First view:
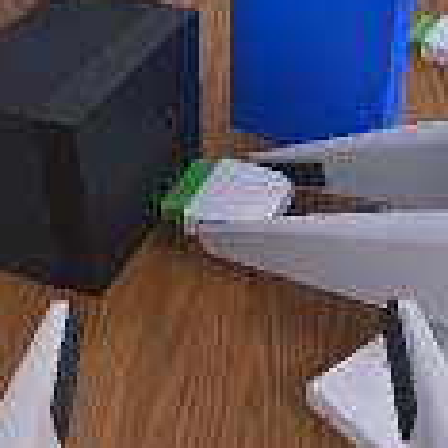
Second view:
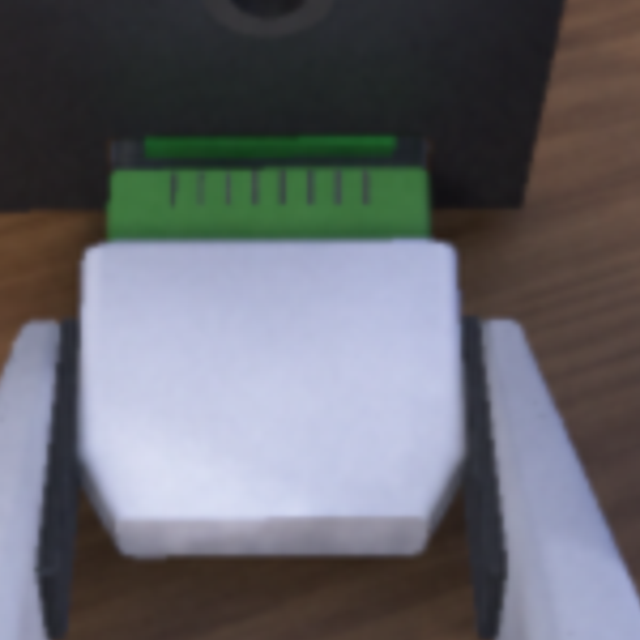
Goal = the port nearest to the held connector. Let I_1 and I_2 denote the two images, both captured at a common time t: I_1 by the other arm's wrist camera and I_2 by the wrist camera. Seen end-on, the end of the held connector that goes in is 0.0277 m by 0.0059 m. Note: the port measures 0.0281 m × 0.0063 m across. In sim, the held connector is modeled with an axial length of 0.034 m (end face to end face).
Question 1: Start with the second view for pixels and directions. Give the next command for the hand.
It's lined up and straight, so push it straight in.
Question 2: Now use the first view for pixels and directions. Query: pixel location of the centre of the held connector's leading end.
(179, 187)
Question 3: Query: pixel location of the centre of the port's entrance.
(170, 185)
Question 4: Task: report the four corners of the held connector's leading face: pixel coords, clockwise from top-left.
(197, 156), (197, 171), (159, 220), (158, 205)
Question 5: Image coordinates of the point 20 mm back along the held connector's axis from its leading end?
(237, 202)
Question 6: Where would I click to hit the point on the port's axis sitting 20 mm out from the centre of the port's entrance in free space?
(228, 200)
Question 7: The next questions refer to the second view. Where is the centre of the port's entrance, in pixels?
(269, 158)
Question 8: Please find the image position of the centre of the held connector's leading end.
(269, 186)
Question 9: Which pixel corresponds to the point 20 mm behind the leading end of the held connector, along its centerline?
(270, 385)
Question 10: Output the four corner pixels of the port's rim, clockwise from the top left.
(108, 138), (429, 136), (424, 177), (114, 179)
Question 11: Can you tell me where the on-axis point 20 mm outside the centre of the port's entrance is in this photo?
(270, 353)
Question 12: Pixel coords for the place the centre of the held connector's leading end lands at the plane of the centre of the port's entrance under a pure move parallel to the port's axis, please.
(269, 158)
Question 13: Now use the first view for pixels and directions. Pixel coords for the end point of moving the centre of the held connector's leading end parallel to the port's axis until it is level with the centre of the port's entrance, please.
(170, 185)
